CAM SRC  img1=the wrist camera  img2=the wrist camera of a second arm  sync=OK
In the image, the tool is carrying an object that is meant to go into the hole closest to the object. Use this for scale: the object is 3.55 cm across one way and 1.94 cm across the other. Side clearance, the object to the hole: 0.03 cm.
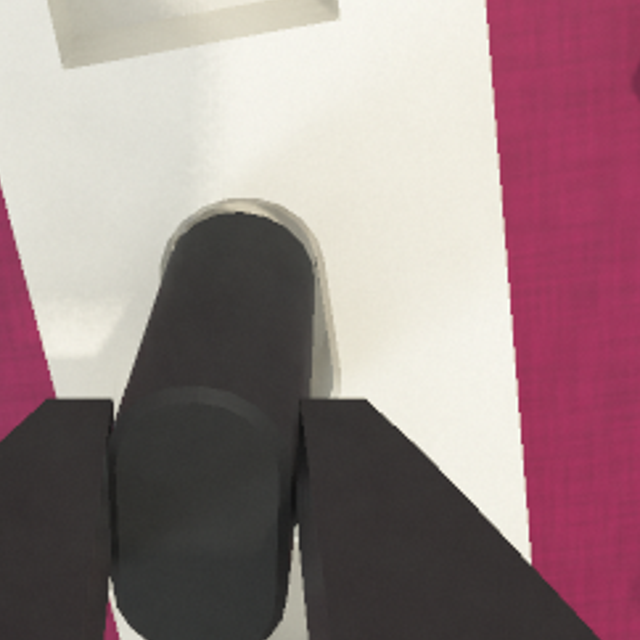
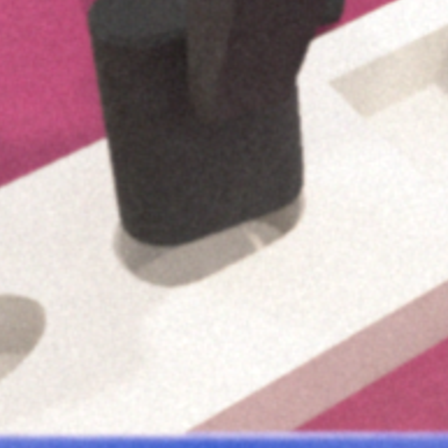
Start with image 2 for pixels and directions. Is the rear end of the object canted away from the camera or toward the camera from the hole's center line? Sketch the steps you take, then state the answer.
If it were straight, the object would be seen about 42° from end-on
It's seen about 47° from end-on
Its rear end leans 47 - 42 = 5° away from the camera, so its leading end points toward the camera
Final answer: Away
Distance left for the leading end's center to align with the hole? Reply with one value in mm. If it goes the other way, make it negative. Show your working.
Leading end at (213,199), hole at (210,220)
Gap along the axis ≈ 3.4 mm
Pushed straight in, it lands at (213,211)
Its miss has a component of 3.0 px right
Scale that way ≈ 5.45 px/mm
Offset = 3.0 / 5.45 = 0.6 mm
Final answer: 0.6
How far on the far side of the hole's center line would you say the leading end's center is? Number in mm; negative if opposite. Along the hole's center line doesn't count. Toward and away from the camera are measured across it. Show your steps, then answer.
Image 2: leading end at (213,199), hole at (210,220)
Image 1: leading end at (240,333), hole at (252,330)
Let g be the gap along the axis, d the offset away from image 2's camera, and s the offset to the right in image 2
s ≈ 0.5 mm
In image 2 it looks 3.8 mm out along the axis: 0.66 g + 0.76 d = 3.8
In image 1 it looks 0.2 mm out along the axis: 0.43 g - 0.41 d - 0.8 s = 0.2
Solving: g = 3.4 mm, d = 2.1 mm
Final answer: 2.1
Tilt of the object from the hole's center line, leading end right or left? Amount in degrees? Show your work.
Leading end at (213,199)
10 mm back along its center line: (208,157)
If it were straight, that would be at (213,161)
The difference has a component of 4.6 px left
At about 5.58 px/mm, that's 4.6 / 5.58 = 0.8 mm
Its rear end leans asin(0.8 / 10) = 5° that way, so its leading end points right
Final answer: Right, 5°
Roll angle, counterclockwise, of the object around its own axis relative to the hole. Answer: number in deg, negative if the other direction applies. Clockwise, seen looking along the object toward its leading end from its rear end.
-10
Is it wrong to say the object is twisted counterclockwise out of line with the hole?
Yes
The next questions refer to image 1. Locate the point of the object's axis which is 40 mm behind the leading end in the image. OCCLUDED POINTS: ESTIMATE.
(204,501)
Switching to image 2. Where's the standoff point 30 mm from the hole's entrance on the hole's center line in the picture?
(209,104)
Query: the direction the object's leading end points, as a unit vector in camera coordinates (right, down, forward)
[0.07, 0.84, 0.54]
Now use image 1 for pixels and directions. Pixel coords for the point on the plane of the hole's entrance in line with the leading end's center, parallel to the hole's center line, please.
(240,322)
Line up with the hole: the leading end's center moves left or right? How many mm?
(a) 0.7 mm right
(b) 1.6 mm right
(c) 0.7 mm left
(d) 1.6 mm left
b
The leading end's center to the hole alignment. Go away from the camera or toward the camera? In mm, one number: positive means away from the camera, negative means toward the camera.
1.4
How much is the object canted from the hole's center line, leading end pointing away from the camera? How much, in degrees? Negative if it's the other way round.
-2
